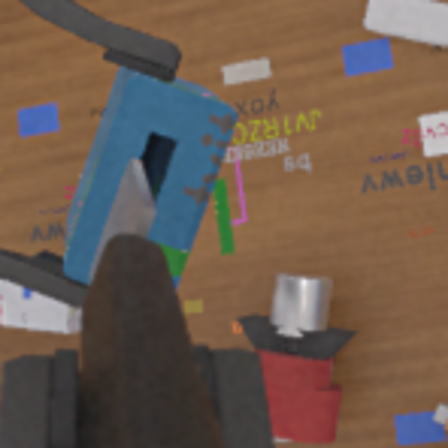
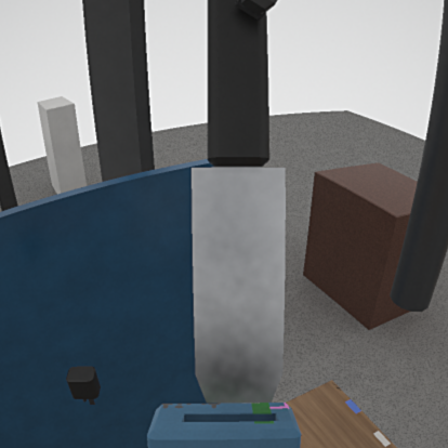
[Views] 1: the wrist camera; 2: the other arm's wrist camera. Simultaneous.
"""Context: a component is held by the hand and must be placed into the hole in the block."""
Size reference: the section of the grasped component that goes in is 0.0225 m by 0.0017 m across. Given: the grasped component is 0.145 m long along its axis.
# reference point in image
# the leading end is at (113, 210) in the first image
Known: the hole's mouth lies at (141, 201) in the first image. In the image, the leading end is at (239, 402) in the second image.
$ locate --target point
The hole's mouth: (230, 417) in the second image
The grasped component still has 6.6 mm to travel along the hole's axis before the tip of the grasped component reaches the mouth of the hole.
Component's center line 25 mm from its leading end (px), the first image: (116, 235)
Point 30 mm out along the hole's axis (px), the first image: (149, 230)
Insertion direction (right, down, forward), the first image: [-0.04, -0.05, 1.00]
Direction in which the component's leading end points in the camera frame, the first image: [-0.04, -0.05, 1.00]
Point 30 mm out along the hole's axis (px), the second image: (229, 311)
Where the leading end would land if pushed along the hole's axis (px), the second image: (239, 424)
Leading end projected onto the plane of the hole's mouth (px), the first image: (112, 204)
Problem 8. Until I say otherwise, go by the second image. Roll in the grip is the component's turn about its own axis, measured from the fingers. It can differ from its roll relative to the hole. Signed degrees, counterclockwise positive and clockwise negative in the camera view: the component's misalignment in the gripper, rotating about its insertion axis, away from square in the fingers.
-21.3°
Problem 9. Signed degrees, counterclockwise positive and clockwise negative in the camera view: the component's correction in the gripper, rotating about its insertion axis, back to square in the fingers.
21.3°
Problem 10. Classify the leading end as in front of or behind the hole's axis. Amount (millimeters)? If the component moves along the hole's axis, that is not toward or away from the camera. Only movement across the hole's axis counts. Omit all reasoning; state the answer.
4.9 mm in front
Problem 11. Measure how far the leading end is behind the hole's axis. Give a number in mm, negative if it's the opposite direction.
-4.9
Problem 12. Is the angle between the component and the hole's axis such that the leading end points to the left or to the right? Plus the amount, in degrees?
0.0 degrees
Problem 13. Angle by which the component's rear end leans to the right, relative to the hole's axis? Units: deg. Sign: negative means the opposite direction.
0.0
